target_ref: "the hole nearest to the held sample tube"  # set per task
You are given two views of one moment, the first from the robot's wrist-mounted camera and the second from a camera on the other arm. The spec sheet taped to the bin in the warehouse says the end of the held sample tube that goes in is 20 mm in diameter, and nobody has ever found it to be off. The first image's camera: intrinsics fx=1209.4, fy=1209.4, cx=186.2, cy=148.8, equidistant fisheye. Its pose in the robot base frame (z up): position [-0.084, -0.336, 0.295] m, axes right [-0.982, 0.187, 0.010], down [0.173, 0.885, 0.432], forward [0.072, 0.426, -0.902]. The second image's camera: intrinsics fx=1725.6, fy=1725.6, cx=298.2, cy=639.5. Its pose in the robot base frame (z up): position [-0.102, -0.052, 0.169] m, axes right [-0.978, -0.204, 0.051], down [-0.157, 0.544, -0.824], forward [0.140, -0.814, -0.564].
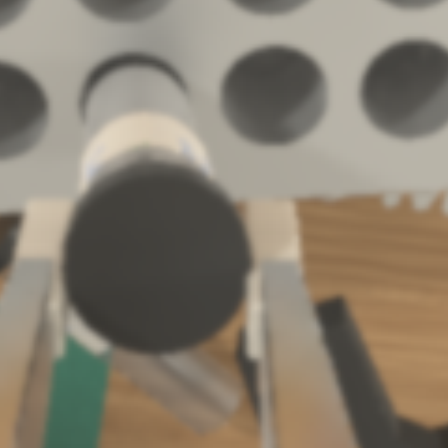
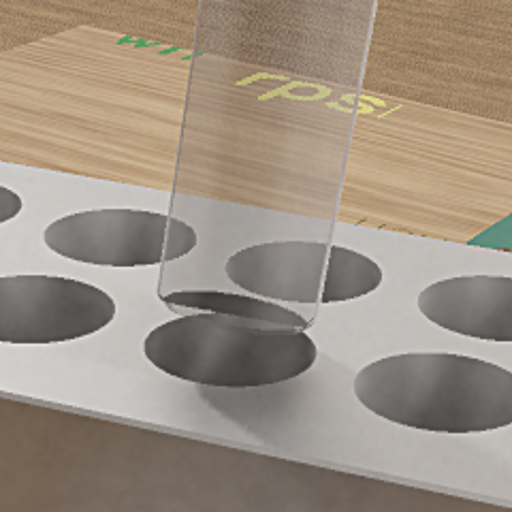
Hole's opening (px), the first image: [134, 103]
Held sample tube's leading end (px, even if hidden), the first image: [137, 116]
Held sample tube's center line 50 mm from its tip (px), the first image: [146, 187]
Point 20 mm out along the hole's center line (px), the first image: [130, 147]
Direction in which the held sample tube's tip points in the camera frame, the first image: [-0.07, -0.24, 0.97]
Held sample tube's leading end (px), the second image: [235, 312]
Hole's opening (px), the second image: [230, 348]
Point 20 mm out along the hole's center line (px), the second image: [235, 192]
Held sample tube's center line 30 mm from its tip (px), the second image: [278, 60]
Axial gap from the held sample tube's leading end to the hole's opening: 5.1 mm
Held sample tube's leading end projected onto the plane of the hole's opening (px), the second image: [234, 350]
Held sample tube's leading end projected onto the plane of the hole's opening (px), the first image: [138, 105]

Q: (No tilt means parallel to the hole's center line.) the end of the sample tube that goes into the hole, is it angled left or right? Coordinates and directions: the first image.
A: left

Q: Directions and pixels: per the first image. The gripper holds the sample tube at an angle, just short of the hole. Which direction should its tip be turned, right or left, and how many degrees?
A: Right, 2 degrees

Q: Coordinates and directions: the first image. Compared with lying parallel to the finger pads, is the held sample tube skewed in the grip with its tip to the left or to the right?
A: Left

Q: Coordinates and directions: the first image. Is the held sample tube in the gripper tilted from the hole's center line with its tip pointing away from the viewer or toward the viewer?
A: Away

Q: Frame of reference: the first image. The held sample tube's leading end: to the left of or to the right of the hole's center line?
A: Right

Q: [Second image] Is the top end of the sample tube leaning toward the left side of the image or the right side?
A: Right side

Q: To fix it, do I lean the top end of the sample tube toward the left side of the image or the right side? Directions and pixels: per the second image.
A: Left side
